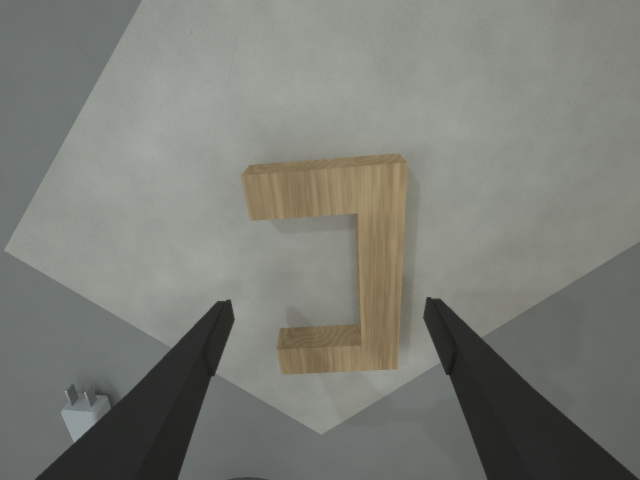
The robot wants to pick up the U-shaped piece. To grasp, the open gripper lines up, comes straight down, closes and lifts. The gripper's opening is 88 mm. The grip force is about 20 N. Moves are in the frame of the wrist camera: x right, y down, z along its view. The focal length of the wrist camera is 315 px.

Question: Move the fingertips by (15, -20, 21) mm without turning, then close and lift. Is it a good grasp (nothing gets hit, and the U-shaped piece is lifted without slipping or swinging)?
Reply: Yes.
